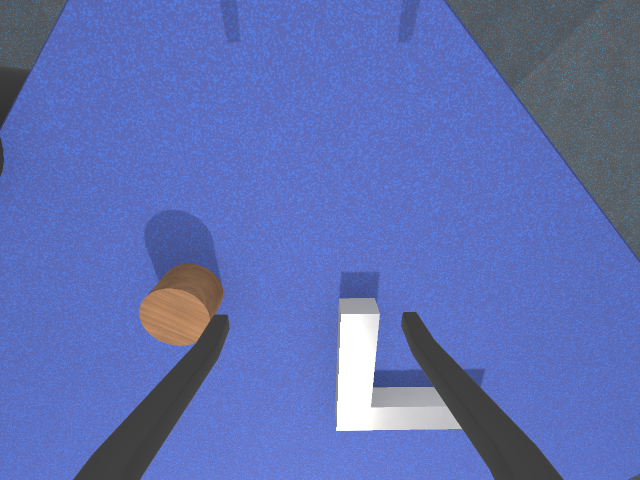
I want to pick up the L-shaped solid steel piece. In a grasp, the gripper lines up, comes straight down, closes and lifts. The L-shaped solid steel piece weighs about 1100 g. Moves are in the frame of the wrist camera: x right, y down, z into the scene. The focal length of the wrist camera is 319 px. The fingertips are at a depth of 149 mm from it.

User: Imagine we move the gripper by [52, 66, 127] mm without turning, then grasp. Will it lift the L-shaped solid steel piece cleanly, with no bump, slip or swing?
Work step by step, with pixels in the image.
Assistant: Open fingertips: [330, 361] and [423, 359]
Their height above the table: 8 mm
Way in: clear.
The fingers overlap it by 14 mm from their tips.
Width at the pads: 29 mm
Once gripped, the pads press on it about 5° from head-on.
Weight: about 1100 g
Center of mass: [386, 386], 40 mm horizontally from the middle of where it's gripped
That's more twist than the pads can resist.
Answer: No
